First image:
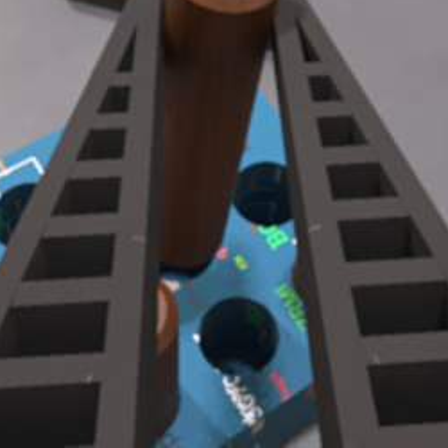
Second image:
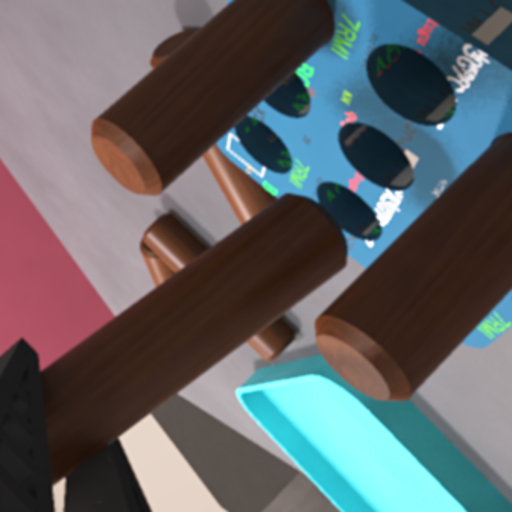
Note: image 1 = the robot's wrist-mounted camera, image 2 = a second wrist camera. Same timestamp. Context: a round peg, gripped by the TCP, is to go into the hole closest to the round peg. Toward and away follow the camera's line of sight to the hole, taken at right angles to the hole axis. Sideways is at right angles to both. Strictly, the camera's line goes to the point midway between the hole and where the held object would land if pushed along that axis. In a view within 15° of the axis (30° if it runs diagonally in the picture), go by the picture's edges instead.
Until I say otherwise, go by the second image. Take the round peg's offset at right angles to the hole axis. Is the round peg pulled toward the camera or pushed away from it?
pulled
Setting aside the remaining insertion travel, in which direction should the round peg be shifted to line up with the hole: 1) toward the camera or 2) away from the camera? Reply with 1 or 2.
2
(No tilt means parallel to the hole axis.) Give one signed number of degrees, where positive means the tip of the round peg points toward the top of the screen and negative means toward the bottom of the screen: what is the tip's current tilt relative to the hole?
-7
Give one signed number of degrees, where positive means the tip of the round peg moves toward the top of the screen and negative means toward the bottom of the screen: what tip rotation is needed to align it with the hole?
7
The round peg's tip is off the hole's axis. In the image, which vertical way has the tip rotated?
Down
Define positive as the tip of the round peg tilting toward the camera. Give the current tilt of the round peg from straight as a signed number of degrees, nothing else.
3
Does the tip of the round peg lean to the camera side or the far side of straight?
It leans to the camera side, by 3°.
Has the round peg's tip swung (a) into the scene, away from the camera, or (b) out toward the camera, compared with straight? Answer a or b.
b
